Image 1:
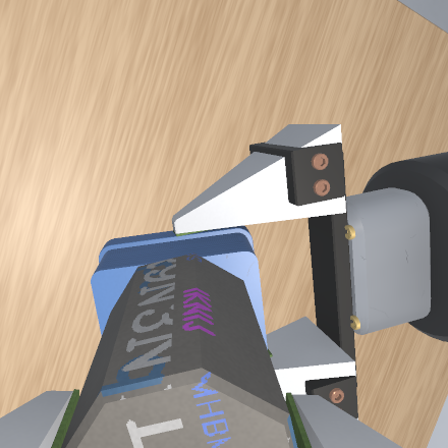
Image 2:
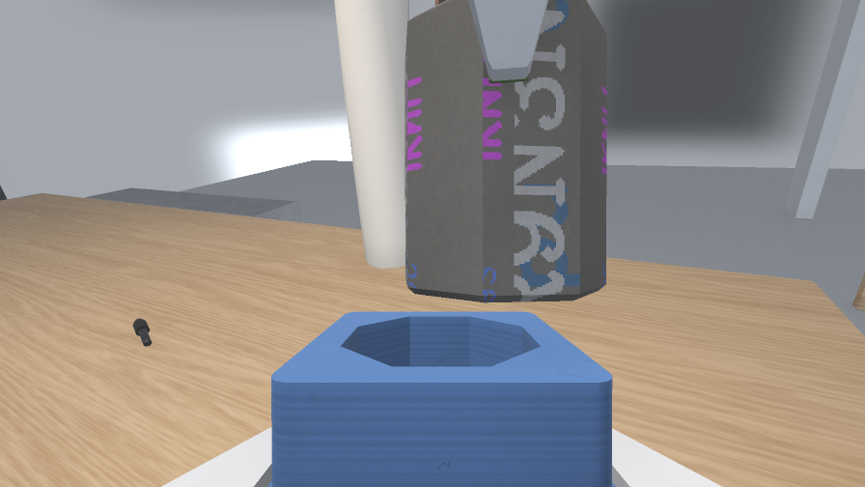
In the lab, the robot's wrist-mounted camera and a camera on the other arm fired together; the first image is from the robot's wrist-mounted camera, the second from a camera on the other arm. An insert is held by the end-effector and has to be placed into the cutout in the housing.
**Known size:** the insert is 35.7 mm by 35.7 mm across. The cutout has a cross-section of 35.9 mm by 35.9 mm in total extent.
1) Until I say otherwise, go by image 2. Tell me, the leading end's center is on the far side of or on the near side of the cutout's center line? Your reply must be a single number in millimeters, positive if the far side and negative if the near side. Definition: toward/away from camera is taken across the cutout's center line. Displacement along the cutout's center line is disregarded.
-0.5
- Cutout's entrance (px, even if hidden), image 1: (184,337)
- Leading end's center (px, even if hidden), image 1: (183,319)
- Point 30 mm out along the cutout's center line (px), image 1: (183,414)
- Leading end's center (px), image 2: (498,287)
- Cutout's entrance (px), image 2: (440,335)
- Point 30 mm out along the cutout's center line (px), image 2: (440,184)
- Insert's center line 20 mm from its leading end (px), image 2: (498,184)
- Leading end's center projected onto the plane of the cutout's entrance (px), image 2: (498,337)
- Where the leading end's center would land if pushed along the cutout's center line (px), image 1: (183,301)
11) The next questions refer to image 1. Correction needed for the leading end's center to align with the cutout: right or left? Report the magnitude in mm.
Right, 0.1 mm
